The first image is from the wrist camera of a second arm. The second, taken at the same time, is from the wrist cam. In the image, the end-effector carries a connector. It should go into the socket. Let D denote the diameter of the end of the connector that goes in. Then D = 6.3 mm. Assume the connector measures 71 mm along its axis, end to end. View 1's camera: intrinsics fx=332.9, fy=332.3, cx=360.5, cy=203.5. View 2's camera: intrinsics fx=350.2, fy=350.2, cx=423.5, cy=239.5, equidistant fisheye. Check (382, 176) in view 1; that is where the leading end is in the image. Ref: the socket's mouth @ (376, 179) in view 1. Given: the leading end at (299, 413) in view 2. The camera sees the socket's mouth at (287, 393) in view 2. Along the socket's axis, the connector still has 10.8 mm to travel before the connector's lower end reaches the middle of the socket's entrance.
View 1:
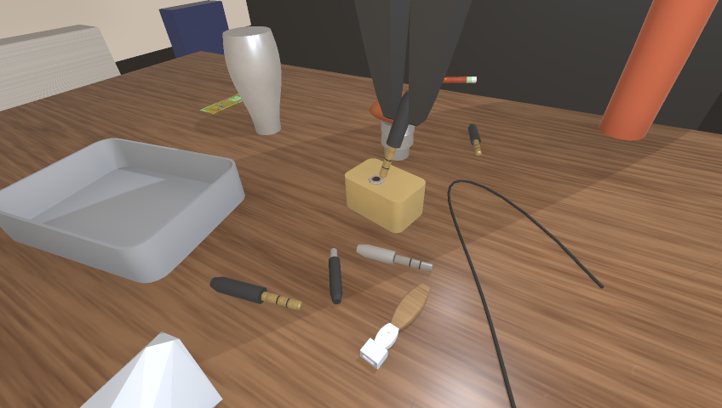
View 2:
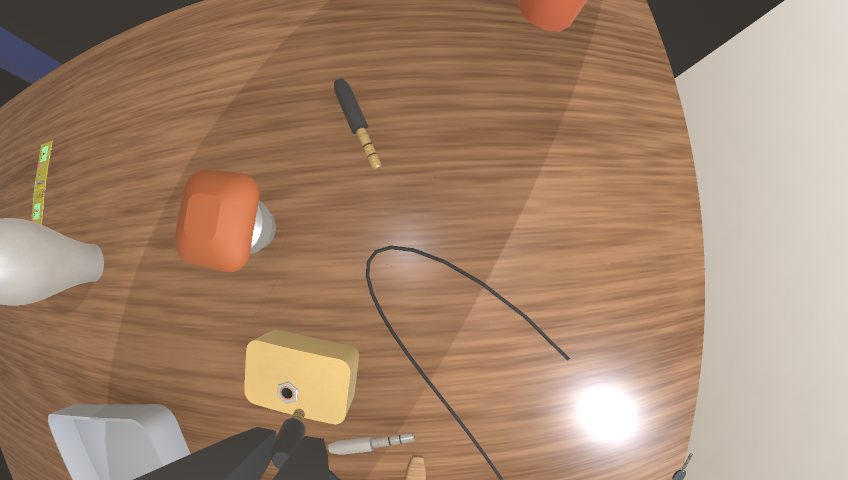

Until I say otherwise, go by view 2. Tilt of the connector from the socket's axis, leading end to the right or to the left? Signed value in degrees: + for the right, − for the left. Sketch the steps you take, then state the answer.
Leading end at (299, 413)
50 mm back along its center line: (288, 443)
If it were straight, that would be at (266, 457)
The difference has a component of 23.2 px to the right
At about 2.16 px/mm, that's 23.2 / 2.16 = 10.7 mm
Its back end leans asin(10.7 / 50) = 12° that way, so its leading end points to the left
Answer: -12

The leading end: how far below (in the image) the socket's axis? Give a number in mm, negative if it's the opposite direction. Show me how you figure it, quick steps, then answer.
Leading end at (299, 413), socket at (287, 393)
Gap along the axis ≈ 10.8 mm
Pushed straight in, it lands at (304, 406)
Its miss has a component of 11.4 px toward the bottom of the picture
Scale that way ≈ 1.53 px/mm
Offset = 11.4 / 1.53 = 7.5 mm
Answer: +7.5

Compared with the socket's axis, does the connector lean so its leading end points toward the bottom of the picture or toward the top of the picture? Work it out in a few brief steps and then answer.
Leading end at (299, 413)
50 mm back along its center line: (288, 443)
If it were straight, that would be at (266, 457)
The difference has a component of 16.3 px toward the top of the picture
At about 1.93 px/mm, that's 16.3 / 1.93 = 8.4 mm
Its back end leans asin(8.4 / 50) = 10° that way, so its leading end points toward the bottom of the picture
Answer: down
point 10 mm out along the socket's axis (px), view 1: (376, 169)
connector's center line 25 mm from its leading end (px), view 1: (391, 150)
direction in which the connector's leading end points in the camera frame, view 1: [-0.24, 0.77, 0.59]
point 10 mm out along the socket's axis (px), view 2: (281, 399)
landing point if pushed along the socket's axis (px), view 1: (382, 186)

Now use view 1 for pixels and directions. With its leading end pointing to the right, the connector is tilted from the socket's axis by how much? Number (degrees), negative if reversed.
-16
